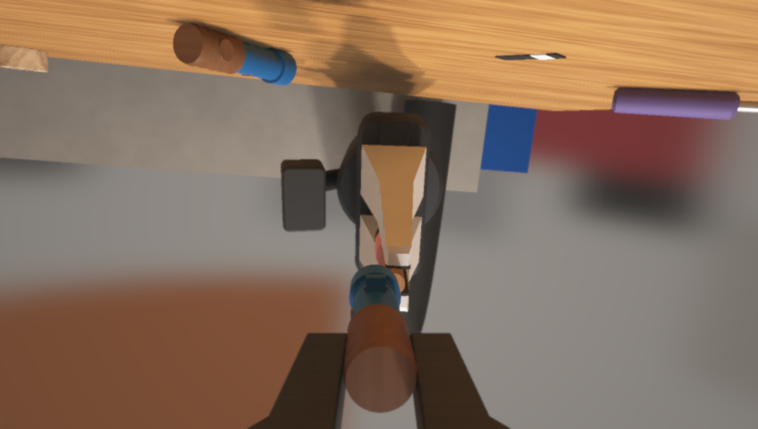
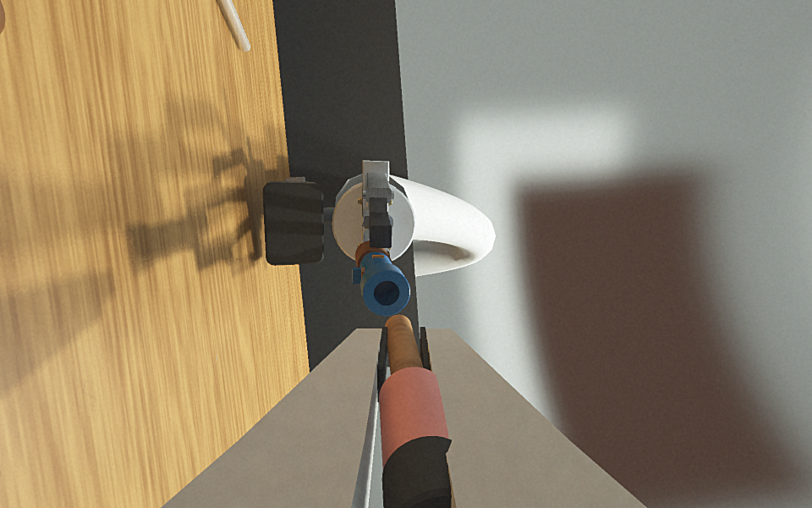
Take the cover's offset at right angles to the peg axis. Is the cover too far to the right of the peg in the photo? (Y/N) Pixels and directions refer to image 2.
N
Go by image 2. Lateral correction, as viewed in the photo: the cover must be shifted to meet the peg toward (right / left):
Right
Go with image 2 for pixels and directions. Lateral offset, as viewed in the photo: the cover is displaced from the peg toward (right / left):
Left
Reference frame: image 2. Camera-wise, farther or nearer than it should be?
Nearer
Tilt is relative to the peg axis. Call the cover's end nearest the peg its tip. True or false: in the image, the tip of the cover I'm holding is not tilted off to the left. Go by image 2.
True
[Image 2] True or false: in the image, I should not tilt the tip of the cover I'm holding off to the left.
False
